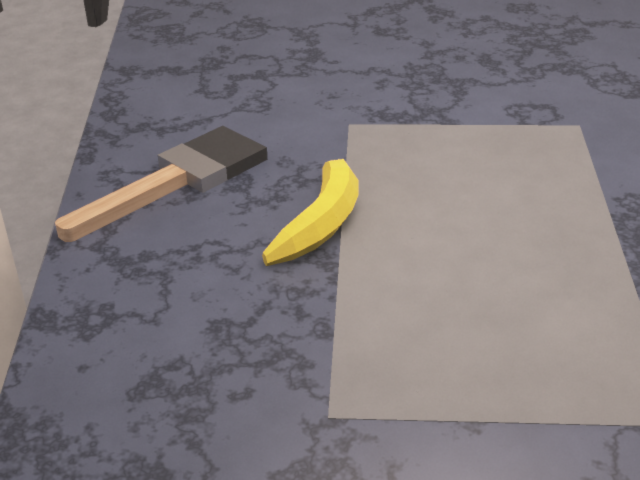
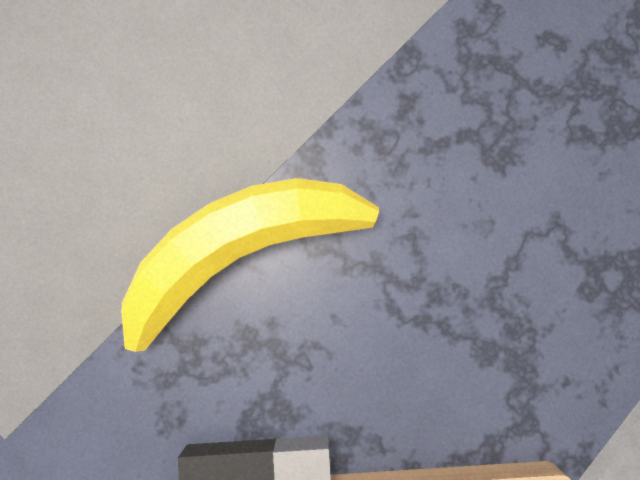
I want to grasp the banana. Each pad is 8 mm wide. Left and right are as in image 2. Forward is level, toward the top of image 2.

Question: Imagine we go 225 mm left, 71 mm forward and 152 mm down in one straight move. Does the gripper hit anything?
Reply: No.
